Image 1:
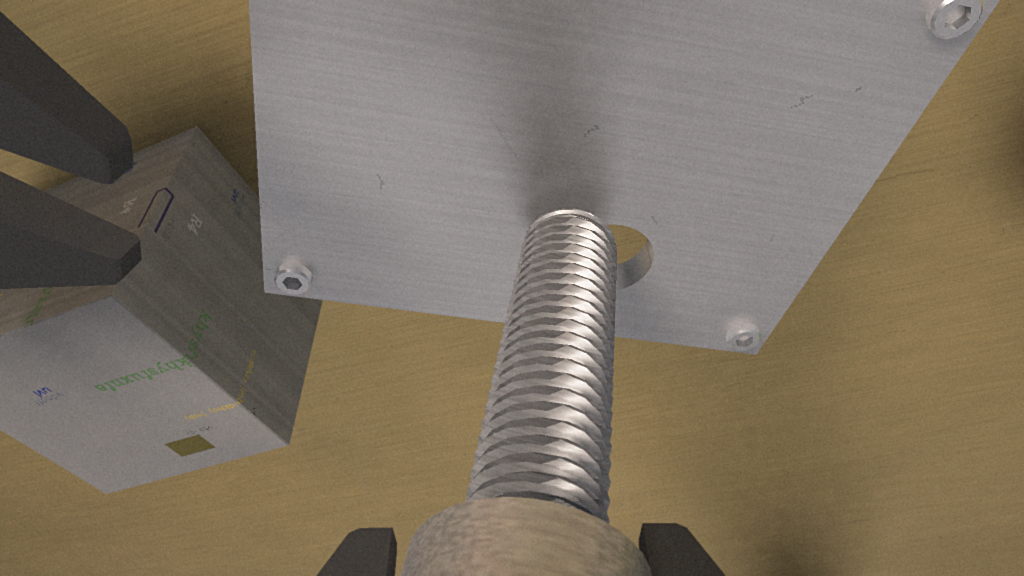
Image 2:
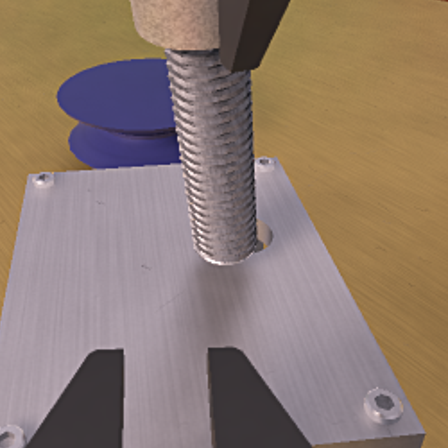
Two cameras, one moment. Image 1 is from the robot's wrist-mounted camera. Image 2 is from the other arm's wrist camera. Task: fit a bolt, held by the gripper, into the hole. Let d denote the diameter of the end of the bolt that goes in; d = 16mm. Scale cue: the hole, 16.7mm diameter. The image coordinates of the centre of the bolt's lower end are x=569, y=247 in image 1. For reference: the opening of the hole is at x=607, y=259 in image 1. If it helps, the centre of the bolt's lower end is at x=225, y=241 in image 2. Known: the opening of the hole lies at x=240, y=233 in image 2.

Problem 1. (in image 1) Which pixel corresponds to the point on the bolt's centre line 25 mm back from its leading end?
x=557, y=344
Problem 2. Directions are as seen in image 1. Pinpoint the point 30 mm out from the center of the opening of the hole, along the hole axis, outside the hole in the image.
x=627, y=397
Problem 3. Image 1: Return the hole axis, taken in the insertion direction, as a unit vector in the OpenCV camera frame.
[-0.01, -0.72, 0.70]
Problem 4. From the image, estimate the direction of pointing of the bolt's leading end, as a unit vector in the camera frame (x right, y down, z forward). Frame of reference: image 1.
[0.13, -0.59, 0.80]
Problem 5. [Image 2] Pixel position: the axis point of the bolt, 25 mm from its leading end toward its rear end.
x=218, y=165
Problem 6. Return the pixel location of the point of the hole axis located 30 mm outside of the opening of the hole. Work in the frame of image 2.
x=246, y=132
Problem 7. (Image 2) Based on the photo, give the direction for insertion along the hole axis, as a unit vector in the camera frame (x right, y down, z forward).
[0.02, 0.86, 0.51]
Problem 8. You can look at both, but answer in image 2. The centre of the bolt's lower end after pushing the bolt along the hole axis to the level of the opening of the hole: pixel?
x=224, y=256
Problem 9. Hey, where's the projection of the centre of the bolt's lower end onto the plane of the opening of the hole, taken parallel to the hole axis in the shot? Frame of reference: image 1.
x=568, y=228
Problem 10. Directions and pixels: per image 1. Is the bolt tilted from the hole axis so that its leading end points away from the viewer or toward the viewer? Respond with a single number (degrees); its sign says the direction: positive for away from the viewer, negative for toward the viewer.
10
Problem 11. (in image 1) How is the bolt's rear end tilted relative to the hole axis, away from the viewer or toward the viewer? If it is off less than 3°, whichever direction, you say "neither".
toward
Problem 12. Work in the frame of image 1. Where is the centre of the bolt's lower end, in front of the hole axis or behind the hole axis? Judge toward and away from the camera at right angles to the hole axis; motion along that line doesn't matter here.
in front
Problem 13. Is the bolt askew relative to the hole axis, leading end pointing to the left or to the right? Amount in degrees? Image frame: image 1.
7° right
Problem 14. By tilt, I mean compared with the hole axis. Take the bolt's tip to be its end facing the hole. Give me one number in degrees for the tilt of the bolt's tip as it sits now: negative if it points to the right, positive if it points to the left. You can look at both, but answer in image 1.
-7°
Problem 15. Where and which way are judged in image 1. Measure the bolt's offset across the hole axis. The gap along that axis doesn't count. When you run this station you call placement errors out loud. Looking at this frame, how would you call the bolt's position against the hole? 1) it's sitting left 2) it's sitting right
1
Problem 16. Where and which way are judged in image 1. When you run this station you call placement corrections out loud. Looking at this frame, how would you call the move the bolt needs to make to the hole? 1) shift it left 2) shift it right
2
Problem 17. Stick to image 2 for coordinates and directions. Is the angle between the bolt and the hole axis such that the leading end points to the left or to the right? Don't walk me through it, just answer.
right
